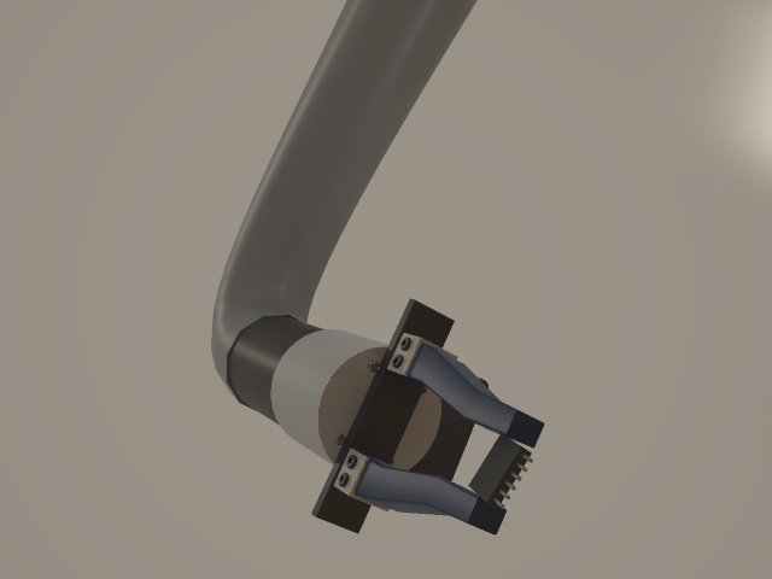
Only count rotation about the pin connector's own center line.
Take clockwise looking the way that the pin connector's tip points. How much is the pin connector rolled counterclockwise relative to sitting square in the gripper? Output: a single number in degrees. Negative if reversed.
6.9
